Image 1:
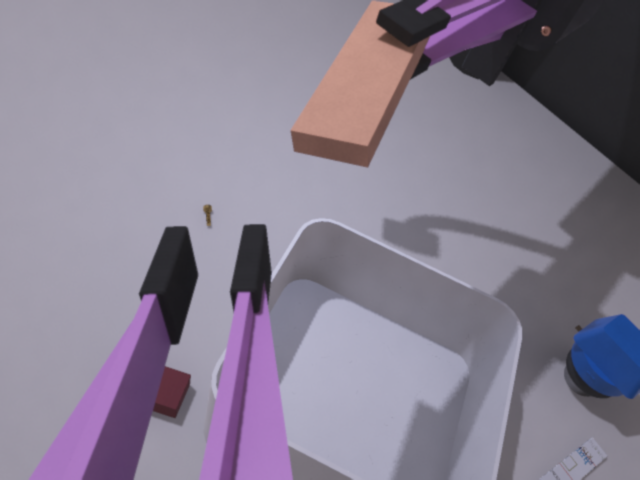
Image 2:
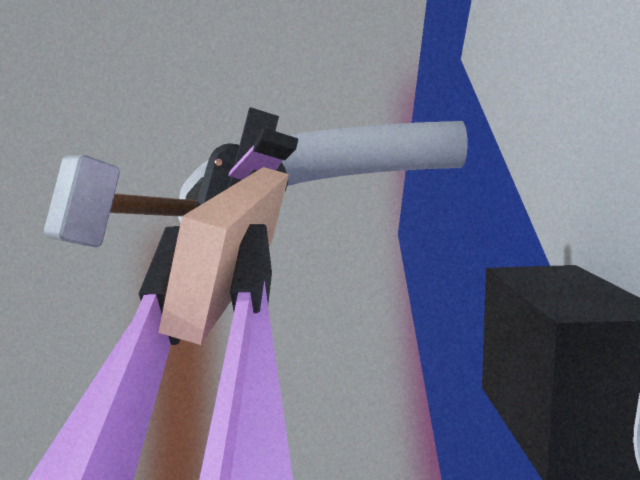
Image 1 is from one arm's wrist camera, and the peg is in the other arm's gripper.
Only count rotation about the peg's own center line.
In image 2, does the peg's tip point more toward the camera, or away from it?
away
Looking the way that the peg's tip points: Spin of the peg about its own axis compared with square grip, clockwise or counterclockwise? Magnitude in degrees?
clockwise, 17°
